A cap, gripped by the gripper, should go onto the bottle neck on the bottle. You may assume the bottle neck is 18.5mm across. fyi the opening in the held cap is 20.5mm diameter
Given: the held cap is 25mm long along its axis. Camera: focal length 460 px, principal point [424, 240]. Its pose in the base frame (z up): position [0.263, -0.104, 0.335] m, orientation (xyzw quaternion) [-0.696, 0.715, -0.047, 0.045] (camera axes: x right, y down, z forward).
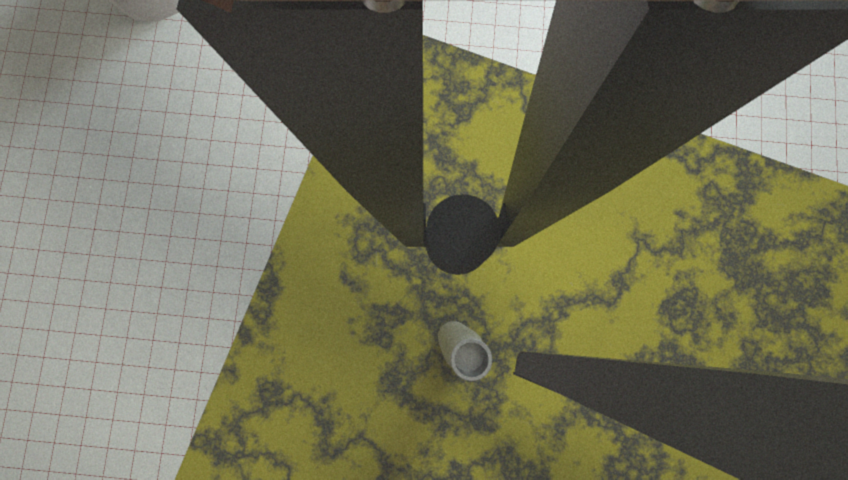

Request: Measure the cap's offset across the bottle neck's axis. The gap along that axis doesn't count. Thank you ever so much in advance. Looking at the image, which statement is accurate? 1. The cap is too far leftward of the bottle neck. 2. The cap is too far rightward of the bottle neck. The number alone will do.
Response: 1
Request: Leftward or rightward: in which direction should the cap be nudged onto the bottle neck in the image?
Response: Rightward
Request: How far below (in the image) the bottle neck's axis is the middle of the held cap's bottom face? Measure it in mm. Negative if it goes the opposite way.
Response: -48.1
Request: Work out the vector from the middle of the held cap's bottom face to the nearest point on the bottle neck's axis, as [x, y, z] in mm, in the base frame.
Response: [-48.3, -7.0, 0.0]
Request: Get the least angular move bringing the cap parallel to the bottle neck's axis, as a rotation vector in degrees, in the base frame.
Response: [0, -3, 0]
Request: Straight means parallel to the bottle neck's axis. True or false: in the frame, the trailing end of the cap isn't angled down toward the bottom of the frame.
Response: True
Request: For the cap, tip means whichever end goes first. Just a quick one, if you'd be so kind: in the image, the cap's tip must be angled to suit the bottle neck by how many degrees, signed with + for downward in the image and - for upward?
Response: -3°
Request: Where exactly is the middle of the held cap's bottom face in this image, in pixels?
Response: [457, 242]
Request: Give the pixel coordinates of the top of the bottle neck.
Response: [471, 359]
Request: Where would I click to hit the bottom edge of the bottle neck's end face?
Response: [471, 381]
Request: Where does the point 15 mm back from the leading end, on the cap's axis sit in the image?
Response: [460, 235]
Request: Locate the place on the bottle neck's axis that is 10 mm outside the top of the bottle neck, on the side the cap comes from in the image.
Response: [474, 362]
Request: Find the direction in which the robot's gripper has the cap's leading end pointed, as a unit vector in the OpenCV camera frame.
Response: [0.00, 0.17, 0.98]
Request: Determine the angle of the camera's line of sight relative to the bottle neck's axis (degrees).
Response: 9
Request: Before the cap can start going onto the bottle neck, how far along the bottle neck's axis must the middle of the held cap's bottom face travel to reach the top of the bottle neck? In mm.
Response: Unclear when looking along the axis: probably 20 to 43 mm. A side view would settle it.
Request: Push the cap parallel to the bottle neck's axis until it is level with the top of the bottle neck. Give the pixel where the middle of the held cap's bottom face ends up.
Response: [452, 252]
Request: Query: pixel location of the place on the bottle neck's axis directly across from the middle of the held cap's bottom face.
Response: [481, 371]
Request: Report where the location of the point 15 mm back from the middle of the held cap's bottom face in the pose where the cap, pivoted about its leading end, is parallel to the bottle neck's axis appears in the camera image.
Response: [460, 237]
